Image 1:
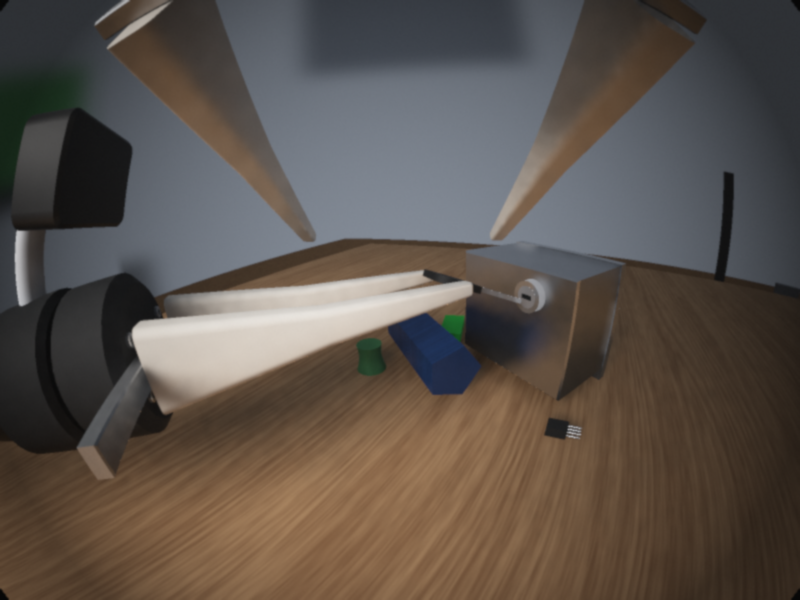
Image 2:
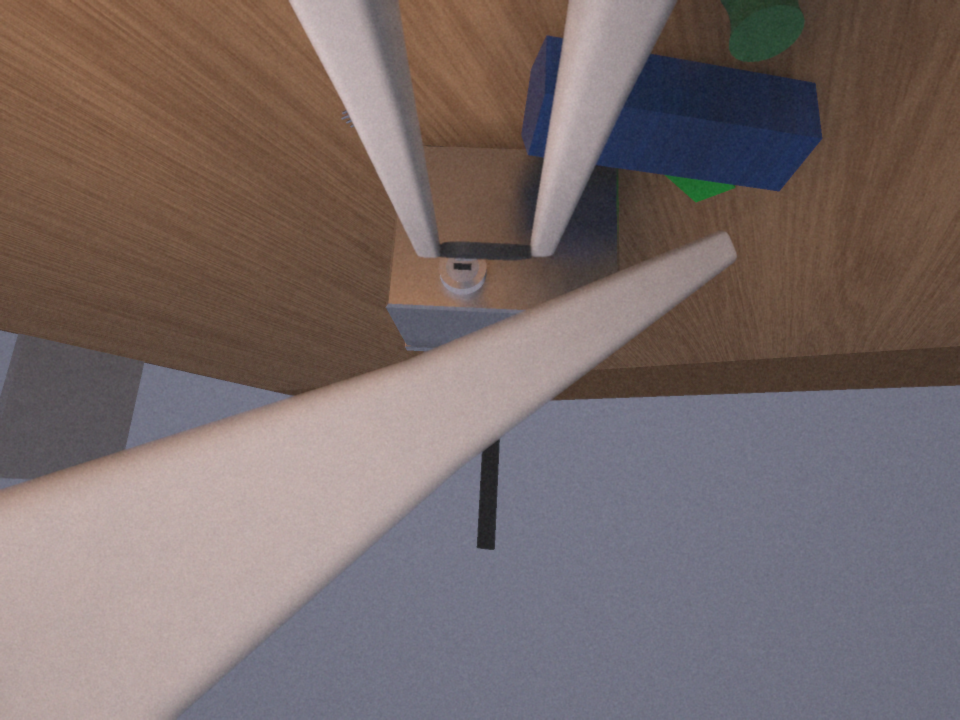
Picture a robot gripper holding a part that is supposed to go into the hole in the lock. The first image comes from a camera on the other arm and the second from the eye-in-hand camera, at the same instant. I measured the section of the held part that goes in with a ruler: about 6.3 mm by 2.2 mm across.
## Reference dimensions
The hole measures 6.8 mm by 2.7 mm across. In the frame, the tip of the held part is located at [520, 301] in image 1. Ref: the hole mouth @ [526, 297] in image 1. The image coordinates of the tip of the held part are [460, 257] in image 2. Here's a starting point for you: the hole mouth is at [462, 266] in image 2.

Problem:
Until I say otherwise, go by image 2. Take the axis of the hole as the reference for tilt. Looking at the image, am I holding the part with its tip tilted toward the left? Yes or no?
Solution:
Yes
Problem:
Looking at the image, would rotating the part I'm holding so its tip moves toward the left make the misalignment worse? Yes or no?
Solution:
Yes
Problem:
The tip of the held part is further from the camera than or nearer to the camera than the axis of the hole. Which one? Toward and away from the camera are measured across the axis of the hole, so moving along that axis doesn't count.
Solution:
further
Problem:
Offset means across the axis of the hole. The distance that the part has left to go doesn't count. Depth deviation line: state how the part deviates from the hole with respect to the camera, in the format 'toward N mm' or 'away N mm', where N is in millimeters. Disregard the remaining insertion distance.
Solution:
away 0.9 mm
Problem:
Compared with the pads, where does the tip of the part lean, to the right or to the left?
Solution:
left
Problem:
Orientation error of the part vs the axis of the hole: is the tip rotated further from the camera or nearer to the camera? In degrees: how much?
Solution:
24.1° further
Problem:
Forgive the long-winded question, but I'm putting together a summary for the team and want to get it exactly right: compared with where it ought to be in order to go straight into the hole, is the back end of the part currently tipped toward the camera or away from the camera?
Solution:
Toward
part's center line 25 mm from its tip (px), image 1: [482, 289]
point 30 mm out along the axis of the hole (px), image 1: [486, 310]
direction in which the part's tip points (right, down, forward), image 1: [0.92, 0.22, 0.31]
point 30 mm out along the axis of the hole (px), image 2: [458, 226]
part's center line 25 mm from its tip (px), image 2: [472, 254]
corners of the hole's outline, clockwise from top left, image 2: [453, 262], [471, 263], [471, 270], [453, 269]
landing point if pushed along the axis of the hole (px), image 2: [461, 264]
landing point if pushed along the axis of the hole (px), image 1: [526, 298]
